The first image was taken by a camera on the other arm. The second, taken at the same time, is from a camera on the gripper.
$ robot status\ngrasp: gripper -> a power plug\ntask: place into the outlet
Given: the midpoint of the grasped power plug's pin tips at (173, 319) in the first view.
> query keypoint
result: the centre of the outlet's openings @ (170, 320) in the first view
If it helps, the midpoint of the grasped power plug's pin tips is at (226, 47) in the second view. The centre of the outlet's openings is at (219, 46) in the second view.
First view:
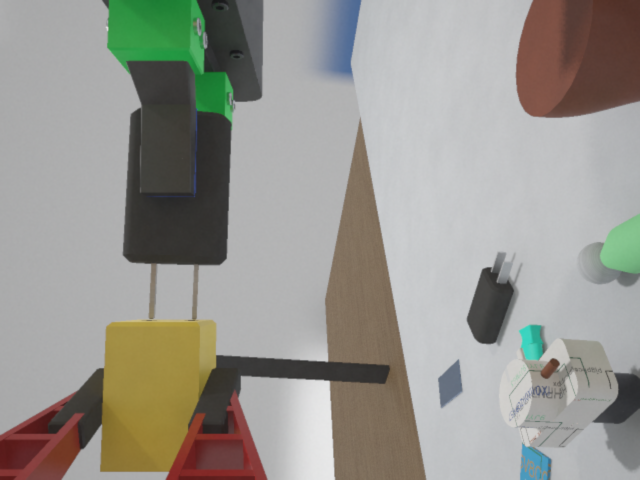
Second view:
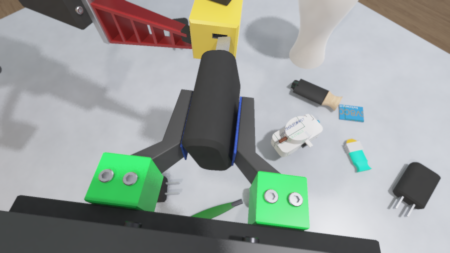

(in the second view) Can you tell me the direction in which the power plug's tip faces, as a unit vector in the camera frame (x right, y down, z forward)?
[0.11, -0.87, 0.47]

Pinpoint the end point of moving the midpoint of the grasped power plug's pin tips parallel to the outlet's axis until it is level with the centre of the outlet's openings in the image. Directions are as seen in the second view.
(226, 46)

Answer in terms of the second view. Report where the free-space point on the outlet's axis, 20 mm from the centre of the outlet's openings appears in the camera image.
(214, 74)

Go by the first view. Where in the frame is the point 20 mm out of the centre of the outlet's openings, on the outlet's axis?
(172, 254)

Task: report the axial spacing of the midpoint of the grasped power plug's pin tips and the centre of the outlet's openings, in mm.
0.3

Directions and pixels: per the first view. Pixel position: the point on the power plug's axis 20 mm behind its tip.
(176, 254)

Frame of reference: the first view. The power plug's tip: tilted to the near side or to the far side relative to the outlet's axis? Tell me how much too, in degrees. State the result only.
0°

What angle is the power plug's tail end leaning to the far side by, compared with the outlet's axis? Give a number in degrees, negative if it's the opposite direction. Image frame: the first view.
0

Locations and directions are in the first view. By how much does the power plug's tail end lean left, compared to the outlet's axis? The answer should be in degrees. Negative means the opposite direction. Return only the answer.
-1

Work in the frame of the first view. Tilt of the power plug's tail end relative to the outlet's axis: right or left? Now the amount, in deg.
1° right

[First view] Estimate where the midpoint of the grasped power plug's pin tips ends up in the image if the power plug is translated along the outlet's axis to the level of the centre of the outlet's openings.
(173, 320)

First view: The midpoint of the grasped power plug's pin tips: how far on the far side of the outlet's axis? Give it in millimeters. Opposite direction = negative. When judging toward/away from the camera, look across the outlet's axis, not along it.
+3.8

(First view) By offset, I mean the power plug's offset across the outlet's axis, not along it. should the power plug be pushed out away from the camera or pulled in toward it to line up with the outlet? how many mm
pulled in toward the camera, 3.8 mm

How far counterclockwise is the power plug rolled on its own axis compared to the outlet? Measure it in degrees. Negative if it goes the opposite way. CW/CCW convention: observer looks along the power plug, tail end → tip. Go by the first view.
+12

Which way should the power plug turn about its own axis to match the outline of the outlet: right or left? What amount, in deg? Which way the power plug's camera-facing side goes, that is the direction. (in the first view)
12° left

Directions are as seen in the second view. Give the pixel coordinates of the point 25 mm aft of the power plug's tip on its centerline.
(220, 83)

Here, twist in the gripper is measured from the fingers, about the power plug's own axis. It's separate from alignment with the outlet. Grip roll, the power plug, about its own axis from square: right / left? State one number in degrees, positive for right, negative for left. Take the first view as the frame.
+12
